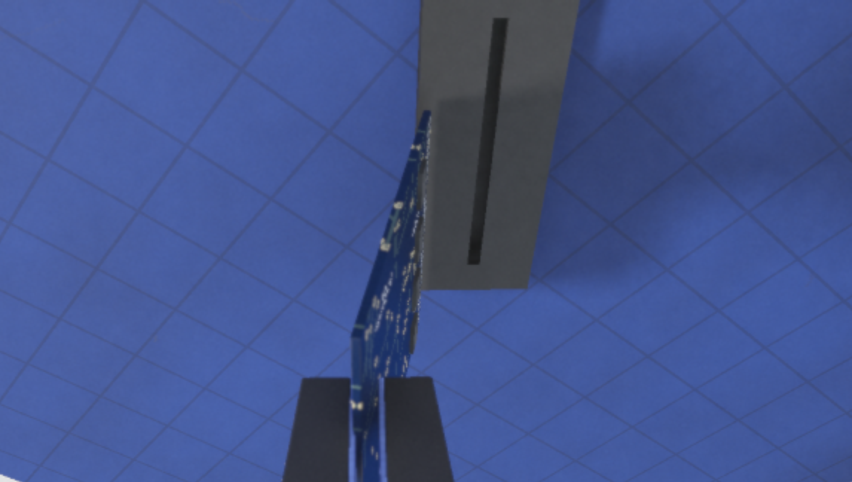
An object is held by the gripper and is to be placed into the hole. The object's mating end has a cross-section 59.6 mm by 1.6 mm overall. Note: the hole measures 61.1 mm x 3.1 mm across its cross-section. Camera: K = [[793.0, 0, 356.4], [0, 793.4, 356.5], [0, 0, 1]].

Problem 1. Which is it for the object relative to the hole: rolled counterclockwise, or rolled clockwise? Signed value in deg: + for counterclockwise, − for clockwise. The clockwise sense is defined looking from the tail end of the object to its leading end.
0
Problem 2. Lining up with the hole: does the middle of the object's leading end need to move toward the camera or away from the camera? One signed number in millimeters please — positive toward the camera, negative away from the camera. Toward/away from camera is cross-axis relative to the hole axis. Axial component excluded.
14
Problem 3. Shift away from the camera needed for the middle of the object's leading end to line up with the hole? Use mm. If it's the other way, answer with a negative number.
-14
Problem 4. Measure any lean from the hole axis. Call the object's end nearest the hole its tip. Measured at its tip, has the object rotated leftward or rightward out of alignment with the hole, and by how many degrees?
Rightward, 12°
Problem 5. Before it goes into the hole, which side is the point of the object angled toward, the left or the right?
It's angled toward the right.
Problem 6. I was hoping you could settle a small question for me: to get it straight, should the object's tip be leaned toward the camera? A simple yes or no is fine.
Yes
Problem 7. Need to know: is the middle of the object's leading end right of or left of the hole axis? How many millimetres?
left, 16 mm
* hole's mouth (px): (485, 156)
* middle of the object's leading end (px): (421, 227)
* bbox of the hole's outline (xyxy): [467, 17, 509, 264]
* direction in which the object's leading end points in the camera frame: [0.22, -0.70, 0.68]
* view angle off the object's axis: 37°
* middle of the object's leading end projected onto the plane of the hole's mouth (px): (420, 218)
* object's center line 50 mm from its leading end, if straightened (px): (435, 389)
